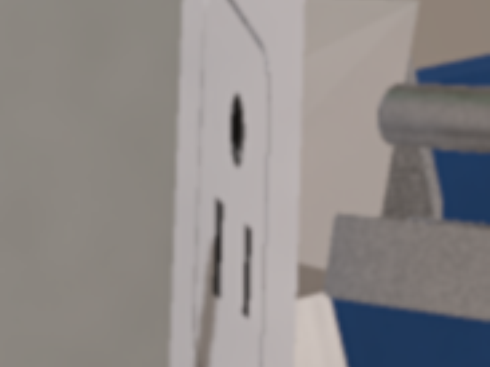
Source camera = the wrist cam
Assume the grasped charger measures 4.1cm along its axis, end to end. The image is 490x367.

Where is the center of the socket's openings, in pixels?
(235, 199)
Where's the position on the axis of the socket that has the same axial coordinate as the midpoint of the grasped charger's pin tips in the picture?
(384, 196)
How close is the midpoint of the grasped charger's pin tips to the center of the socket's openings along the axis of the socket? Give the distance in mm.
11.4 mm
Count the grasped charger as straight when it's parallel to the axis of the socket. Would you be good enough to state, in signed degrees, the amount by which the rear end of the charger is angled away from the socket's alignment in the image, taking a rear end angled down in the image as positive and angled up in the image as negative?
+6.9°
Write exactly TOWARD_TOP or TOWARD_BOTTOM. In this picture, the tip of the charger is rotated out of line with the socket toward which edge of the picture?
TOWARD_TOP
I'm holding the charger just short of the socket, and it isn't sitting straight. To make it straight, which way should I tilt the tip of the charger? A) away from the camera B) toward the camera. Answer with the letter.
B
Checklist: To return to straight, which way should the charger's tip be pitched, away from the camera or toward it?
The tip should be pitched 18.2° toward the camera.
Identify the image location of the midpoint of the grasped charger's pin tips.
(377, 189)
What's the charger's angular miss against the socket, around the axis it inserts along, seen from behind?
9.6 degrees counterclockwise
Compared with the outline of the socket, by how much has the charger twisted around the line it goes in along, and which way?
Anticlockwise, 9.6°.
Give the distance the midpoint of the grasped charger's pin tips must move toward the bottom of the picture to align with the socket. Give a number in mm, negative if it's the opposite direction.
0.5
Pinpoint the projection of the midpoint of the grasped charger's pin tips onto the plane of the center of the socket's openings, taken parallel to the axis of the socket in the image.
(225, 193)
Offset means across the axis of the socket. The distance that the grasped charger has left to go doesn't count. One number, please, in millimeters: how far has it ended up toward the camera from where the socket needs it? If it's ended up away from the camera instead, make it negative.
+4.2 mm
